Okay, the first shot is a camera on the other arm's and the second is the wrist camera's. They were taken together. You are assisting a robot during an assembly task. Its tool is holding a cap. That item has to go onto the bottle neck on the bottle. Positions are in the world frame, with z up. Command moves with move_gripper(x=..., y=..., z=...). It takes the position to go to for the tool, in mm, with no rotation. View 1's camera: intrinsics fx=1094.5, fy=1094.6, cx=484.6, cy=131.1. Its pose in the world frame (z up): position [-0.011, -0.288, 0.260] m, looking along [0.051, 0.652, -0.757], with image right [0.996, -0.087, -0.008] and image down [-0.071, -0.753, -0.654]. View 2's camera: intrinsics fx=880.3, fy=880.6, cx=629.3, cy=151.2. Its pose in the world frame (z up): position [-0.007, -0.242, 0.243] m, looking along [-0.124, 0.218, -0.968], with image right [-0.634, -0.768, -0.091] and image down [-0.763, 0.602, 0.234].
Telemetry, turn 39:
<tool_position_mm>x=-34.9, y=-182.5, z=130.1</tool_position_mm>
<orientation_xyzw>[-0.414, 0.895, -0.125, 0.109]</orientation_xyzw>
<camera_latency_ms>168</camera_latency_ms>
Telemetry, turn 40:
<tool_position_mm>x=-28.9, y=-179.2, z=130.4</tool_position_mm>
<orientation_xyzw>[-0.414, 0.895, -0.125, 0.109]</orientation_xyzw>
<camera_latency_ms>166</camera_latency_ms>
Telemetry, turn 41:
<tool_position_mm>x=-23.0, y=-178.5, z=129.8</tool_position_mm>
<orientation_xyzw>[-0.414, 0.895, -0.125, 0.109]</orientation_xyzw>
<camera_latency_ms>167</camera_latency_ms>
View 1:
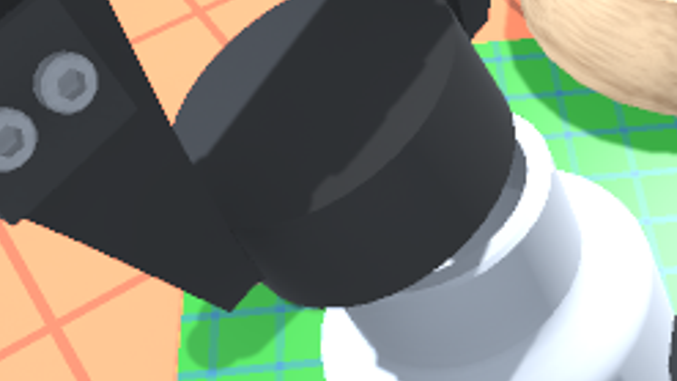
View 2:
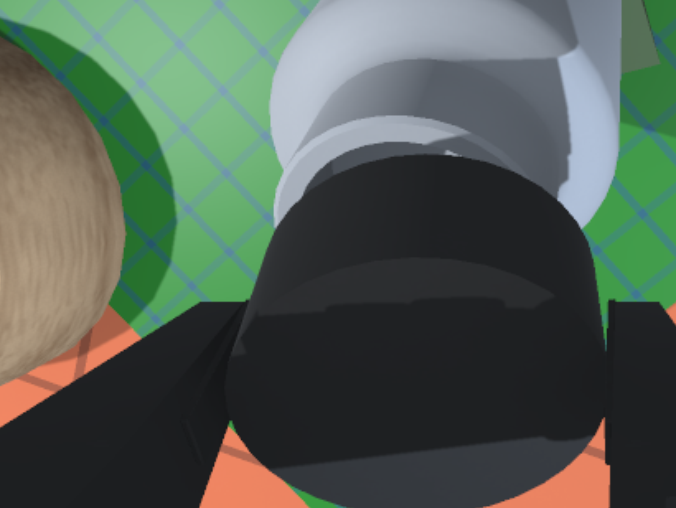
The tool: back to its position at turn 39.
move_gripper(x=-34.9, y=-182.5, z=130.1)
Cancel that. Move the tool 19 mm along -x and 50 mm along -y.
move_gripper(x=-42.0, y=-228.5, z=129.8)
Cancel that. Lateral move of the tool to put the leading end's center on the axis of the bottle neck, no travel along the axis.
move_gripper(x=-17.3, y=-178.4, z=131.6)
